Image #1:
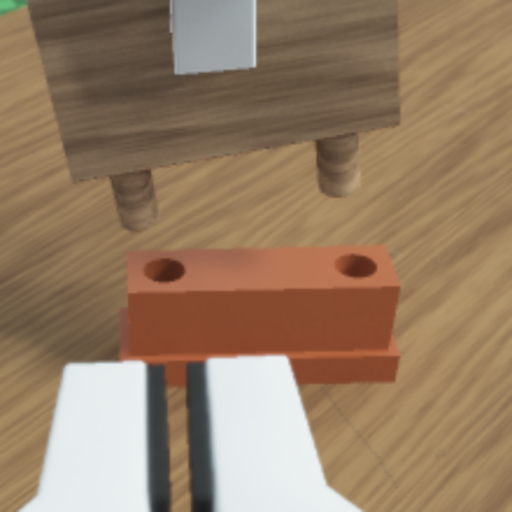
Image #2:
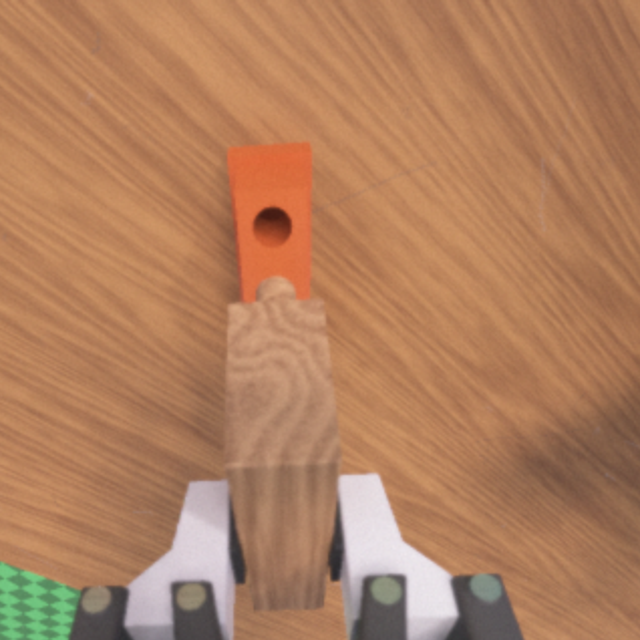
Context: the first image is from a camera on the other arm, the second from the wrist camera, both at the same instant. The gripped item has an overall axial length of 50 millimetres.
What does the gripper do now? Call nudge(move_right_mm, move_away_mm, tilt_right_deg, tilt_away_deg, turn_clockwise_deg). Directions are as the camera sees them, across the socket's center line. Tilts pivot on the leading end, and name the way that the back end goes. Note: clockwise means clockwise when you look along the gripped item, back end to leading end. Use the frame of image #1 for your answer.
nudge(5.1, 0.8, 10, 1, 0)
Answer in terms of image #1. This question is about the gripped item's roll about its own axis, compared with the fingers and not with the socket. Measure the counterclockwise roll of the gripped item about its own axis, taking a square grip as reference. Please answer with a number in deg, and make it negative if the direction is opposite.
0
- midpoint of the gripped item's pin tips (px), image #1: (239, 205)
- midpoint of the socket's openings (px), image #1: (260, 268)
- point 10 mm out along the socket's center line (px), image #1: (263, 226)
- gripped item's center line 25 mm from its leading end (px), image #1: (223, 87)
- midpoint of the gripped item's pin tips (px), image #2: (278, 362)
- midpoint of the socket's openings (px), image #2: (275, 309)
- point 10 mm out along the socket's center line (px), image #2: (276, 331)
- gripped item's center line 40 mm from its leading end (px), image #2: (284, 510)
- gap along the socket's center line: 15.1 mm
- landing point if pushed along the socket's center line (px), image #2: (276, 328)
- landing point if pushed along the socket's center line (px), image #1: (235, 268)
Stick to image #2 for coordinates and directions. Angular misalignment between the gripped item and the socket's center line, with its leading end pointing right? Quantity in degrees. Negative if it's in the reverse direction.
0
